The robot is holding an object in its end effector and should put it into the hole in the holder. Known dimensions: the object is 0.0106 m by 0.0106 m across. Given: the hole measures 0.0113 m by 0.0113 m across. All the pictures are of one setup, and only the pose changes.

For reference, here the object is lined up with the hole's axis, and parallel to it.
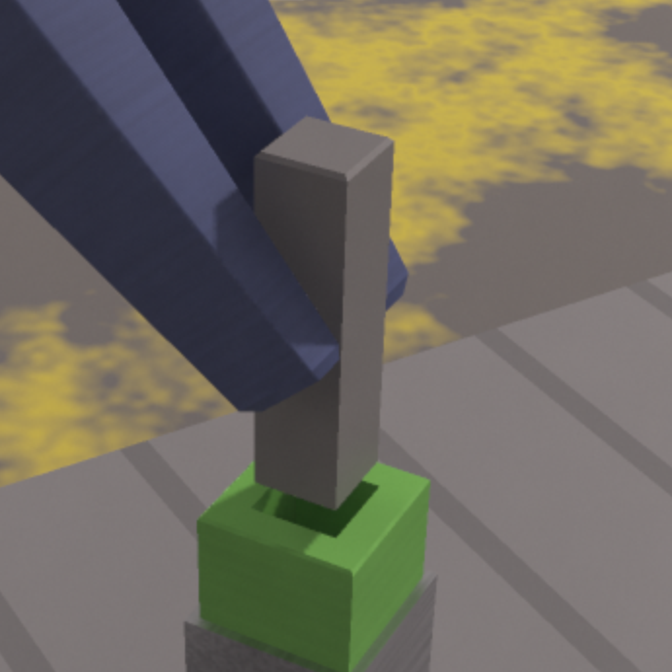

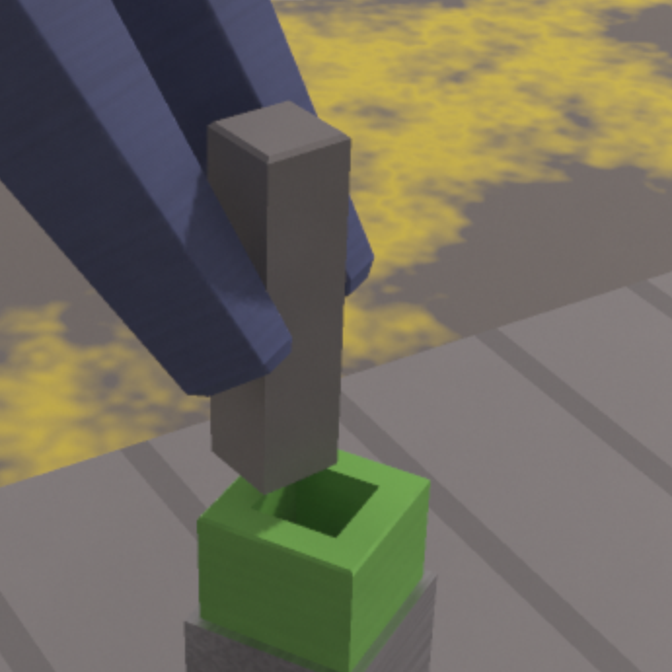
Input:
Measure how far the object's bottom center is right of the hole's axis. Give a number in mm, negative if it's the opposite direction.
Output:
-5.0
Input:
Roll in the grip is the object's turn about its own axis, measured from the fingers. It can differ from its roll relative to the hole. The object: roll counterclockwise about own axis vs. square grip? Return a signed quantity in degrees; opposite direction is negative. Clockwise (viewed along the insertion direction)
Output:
-24.4

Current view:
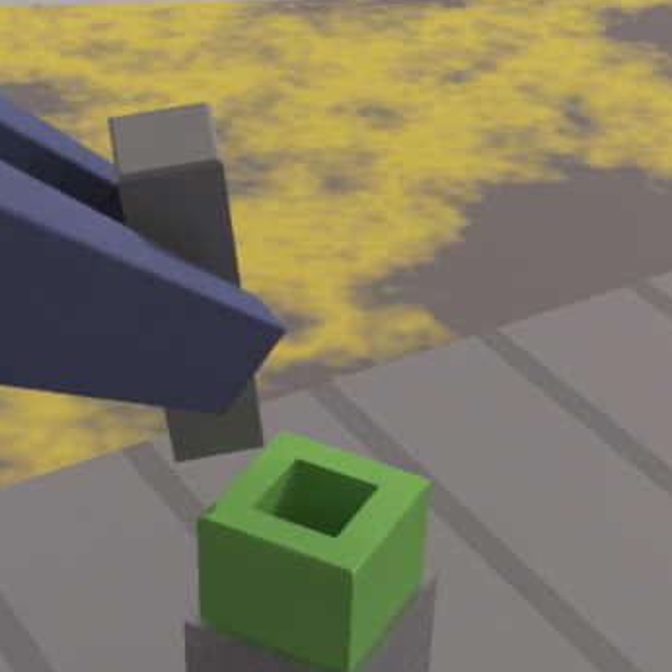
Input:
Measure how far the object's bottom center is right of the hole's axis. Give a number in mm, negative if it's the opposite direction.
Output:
-12.1
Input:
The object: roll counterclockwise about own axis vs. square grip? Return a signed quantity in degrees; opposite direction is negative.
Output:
-20.4
